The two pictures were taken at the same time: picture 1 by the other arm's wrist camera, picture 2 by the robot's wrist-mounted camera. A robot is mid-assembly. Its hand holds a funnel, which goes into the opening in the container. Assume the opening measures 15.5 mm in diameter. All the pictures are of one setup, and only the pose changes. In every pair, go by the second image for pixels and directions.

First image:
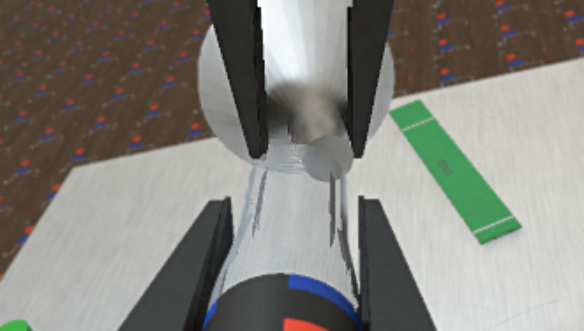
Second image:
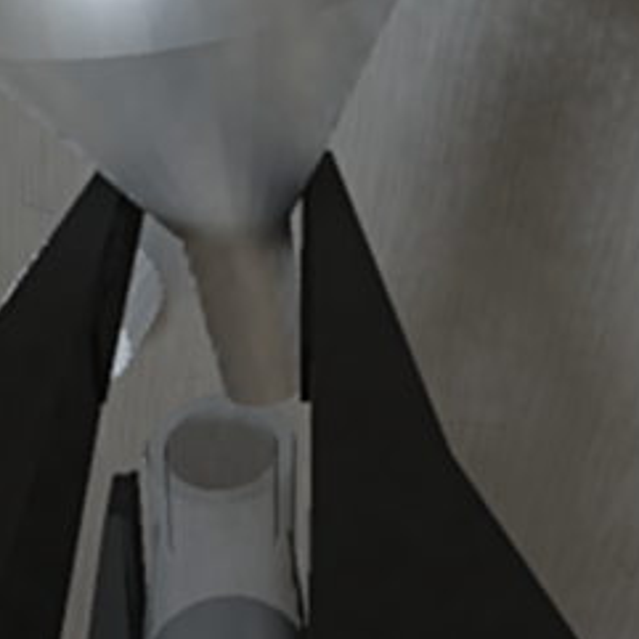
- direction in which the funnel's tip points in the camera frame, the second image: [0.14, 0.92, 0.35]
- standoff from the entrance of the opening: 11.9 mm

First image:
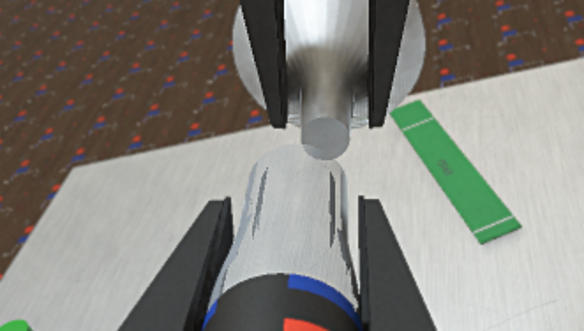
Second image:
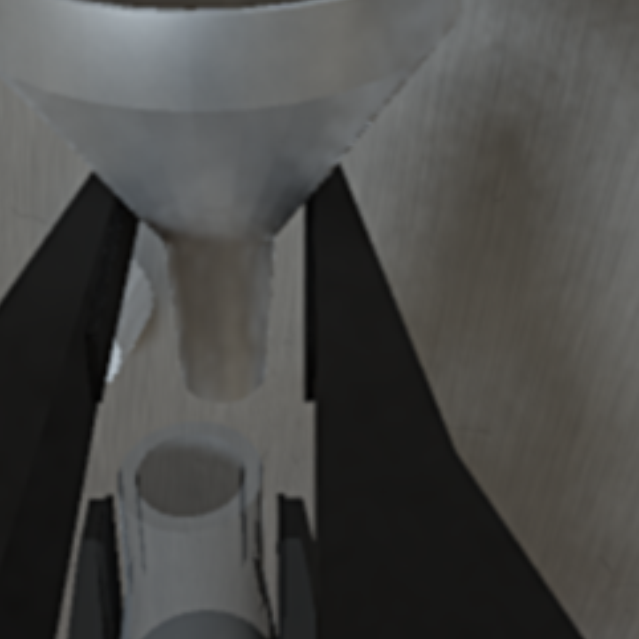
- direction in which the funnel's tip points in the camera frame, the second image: [-0.03, 0.88, 0.47]
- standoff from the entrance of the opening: 19.8 mm

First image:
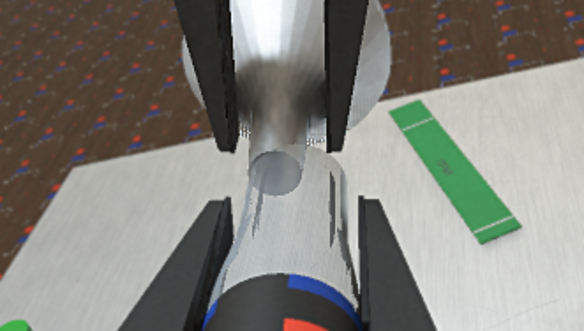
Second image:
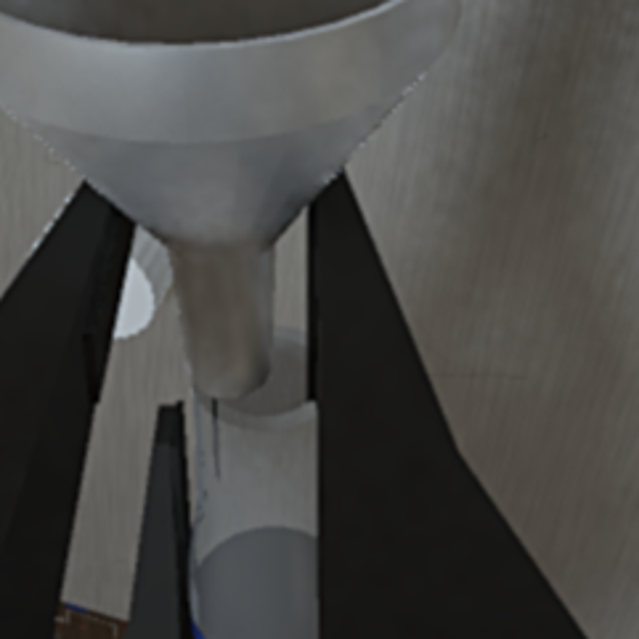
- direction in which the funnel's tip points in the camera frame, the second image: [-0.01, 0.85, 0.52]
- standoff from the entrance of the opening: 3.0 mm

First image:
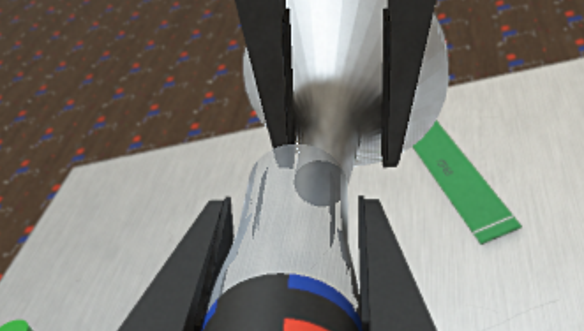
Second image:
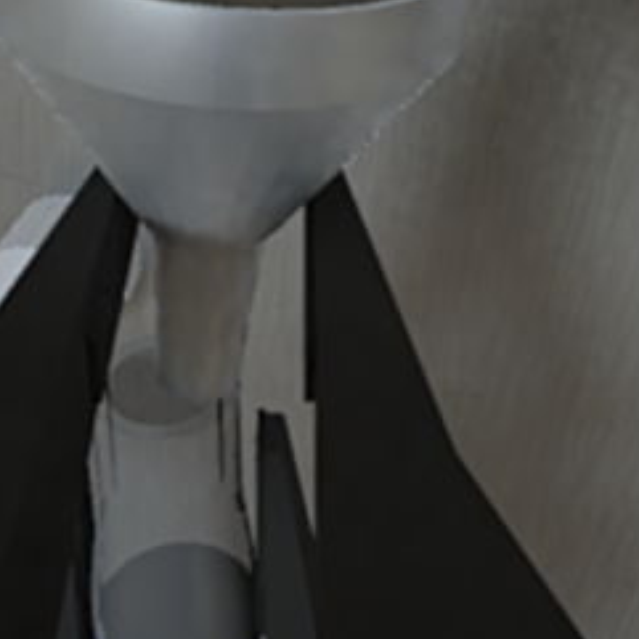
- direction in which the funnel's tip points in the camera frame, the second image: [-0.12, 0.88, 0.45]
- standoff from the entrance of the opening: 1.6 mm

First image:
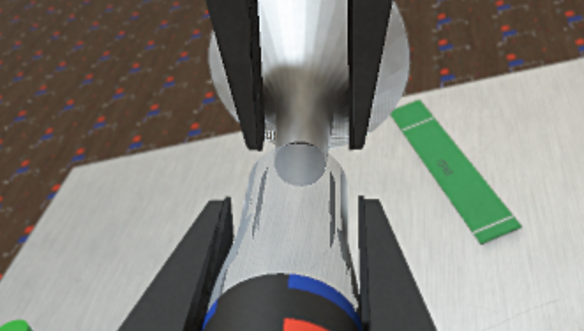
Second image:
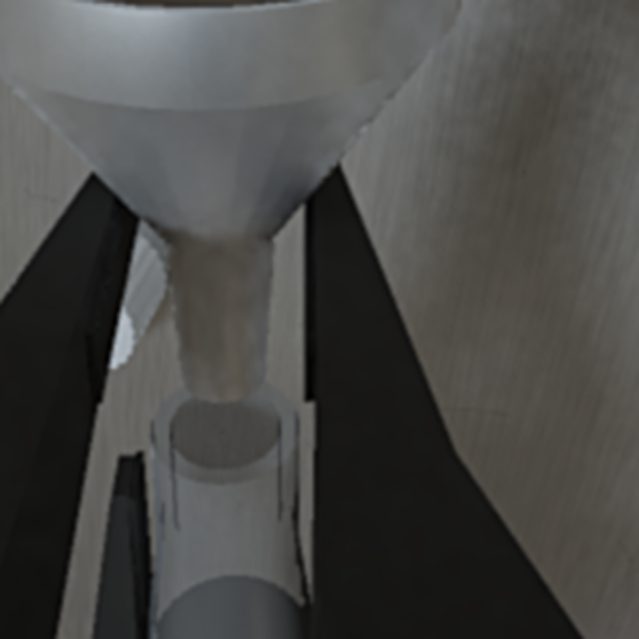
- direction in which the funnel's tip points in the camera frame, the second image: [-0.03, 0.88, 0.47]
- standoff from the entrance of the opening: 9.8 mm
